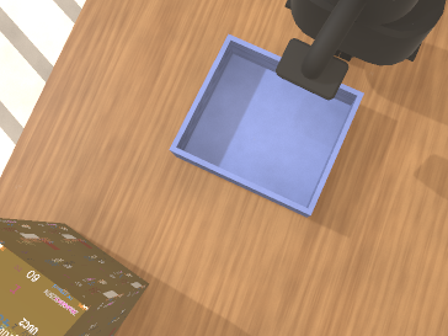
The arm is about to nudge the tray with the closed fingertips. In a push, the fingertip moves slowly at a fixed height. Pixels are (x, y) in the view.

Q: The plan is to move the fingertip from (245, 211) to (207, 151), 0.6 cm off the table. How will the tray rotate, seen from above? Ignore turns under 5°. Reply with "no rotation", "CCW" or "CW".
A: CW
